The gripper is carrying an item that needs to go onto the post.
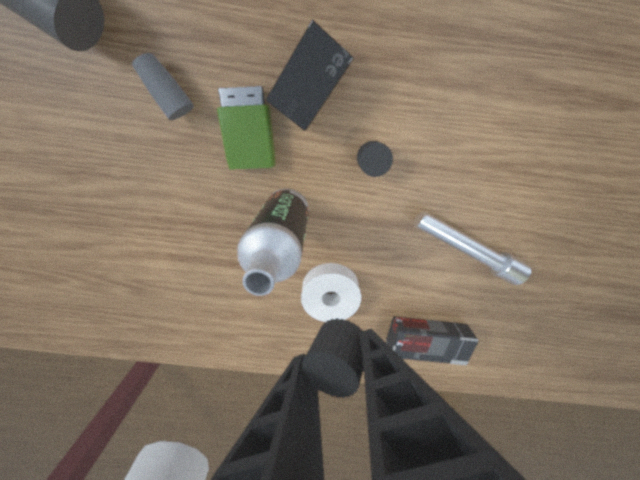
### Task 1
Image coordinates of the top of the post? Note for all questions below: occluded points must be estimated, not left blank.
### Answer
(258, 283)
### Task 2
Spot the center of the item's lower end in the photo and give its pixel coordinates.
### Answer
(343, 339)
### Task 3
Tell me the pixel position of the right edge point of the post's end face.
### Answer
(274, 285)
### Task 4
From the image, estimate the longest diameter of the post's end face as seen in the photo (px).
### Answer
32
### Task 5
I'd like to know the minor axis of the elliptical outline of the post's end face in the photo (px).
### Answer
26
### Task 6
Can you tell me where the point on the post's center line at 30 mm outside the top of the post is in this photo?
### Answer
(230, 353)
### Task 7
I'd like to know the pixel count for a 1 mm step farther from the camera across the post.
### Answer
2.4
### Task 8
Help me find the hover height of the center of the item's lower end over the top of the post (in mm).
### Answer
10.2
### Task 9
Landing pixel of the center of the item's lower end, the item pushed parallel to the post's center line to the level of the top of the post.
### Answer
(342, 318)
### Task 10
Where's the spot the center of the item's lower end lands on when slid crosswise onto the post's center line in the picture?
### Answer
(250, 301)
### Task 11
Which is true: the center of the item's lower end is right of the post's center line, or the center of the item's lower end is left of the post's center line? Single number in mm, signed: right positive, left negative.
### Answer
31.5
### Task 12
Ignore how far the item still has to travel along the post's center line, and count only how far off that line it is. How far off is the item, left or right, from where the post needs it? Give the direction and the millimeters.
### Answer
31.5 mm right
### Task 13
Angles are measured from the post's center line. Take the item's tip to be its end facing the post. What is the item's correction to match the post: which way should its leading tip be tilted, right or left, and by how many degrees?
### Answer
Left, 20 degrees
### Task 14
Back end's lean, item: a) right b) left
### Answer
b
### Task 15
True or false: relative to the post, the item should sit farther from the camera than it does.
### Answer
False
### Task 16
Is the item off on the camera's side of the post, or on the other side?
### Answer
the other side
